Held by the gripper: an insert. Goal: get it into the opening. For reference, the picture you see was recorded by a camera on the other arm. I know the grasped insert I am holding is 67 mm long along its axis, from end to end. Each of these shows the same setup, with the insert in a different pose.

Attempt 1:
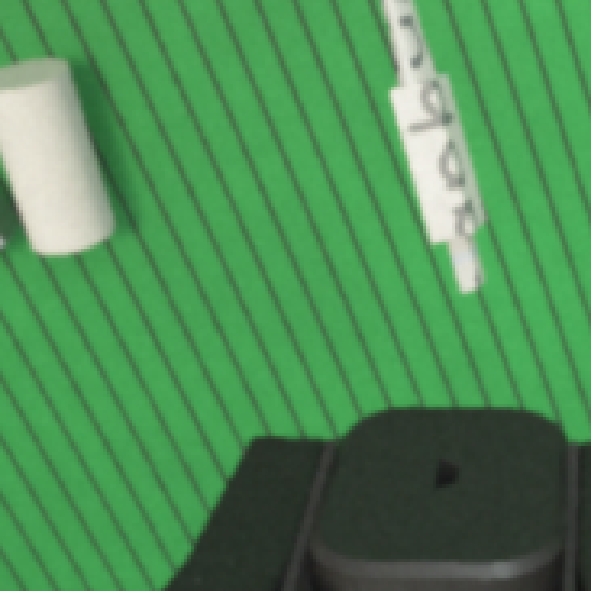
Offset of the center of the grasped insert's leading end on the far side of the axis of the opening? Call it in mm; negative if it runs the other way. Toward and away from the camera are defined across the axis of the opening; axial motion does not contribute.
-1.6
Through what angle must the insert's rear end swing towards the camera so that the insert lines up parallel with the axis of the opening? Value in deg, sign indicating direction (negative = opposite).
15.2
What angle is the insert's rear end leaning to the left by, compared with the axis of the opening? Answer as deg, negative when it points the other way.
13.6

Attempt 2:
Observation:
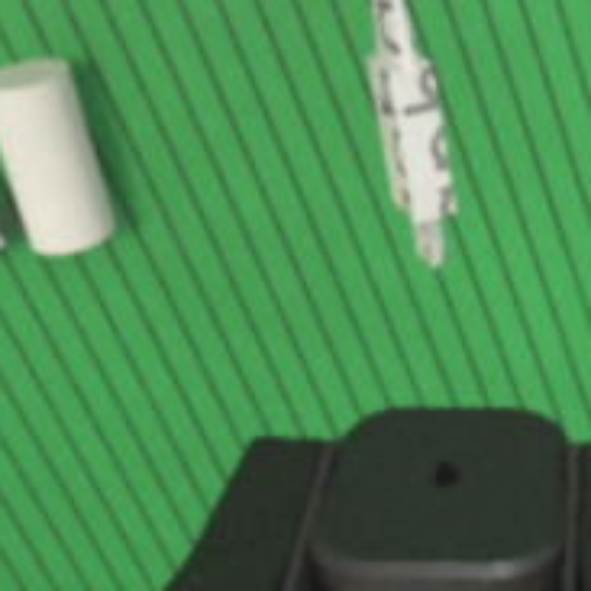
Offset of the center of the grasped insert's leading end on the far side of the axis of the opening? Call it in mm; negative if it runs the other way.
1.4
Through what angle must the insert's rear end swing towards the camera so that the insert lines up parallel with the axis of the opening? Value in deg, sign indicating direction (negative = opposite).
1.1
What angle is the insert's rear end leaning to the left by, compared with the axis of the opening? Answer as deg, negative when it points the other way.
7.4

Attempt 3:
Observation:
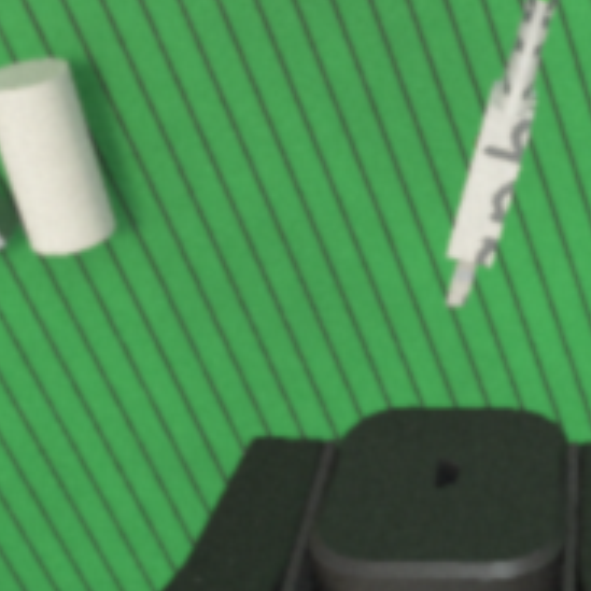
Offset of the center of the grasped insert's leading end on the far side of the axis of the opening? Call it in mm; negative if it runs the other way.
-5.0
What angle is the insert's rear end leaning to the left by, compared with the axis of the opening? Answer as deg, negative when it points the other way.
-15.4

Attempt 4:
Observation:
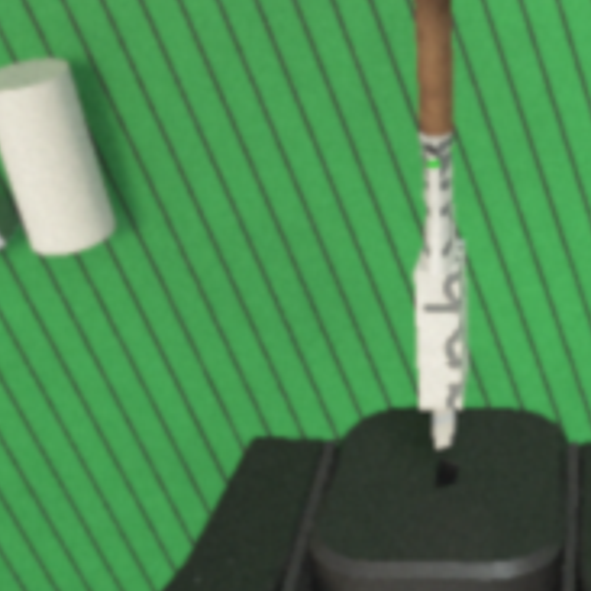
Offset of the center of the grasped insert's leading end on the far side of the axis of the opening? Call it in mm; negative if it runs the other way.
0.0
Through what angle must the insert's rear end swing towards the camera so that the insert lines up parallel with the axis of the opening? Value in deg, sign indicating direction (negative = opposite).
0.0
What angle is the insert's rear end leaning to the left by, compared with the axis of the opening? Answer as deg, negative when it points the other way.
0.0

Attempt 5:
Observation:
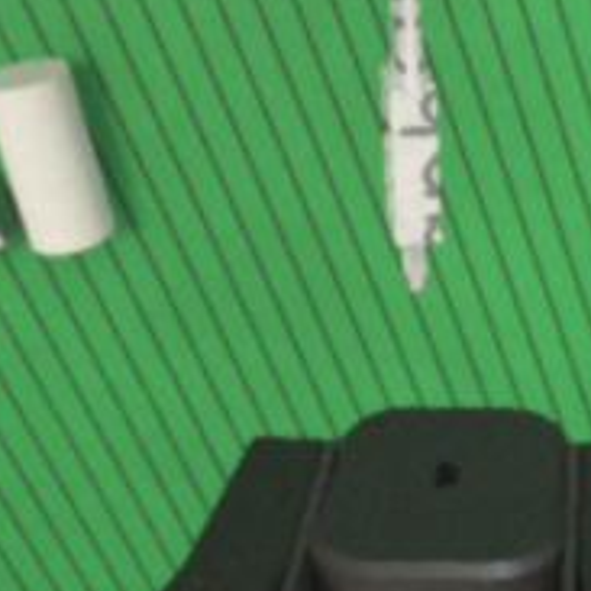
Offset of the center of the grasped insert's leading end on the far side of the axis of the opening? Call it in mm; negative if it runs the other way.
-2.6
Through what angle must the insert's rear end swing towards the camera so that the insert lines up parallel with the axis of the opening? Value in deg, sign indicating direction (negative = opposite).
0.0
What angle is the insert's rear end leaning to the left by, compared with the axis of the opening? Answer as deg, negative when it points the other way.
0.0

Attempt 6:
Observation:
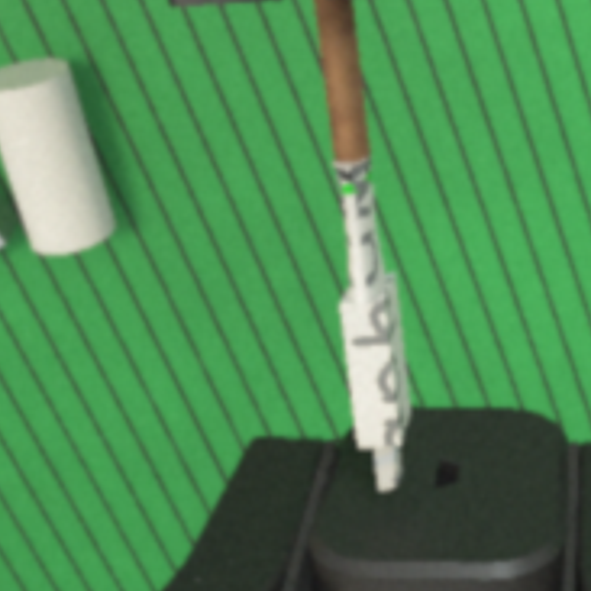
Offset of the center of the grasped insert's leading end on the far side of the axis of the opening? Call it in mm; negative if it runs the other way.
-4.6
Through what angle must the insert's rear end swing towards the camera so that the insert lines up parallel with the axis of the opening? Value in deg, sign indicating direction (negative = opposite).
5.8
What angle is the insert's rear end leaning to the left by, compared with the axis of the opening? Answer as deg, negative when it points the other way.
3.8

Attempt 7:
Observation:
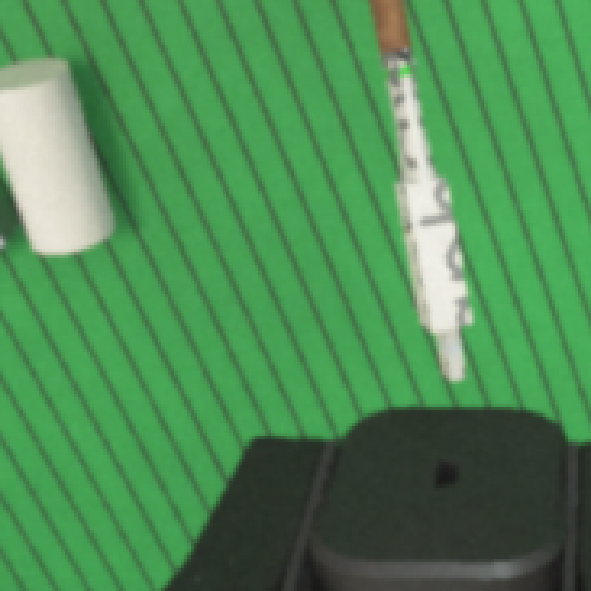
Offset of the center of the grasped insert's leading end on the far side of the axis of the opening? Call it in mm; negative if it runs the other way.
1.6
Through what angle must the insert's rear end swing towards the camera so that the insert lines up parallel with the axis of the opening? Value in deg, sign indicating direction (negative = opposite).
17.6
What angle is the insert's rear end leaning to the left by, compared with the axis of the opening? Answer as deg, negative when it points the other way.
8.6

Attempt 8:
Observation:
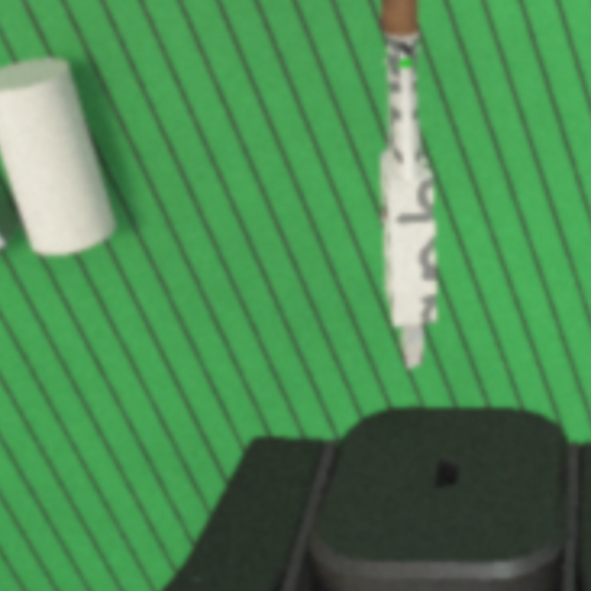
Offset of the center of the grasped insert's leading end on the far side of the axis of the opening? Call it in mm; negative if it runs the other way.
-1.1
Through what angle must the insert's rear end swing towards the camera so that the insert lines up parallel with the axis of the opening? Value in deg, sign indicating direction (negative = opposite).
0.0
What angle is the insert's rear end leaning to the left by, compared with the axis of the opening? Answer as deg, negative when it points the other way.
0.0
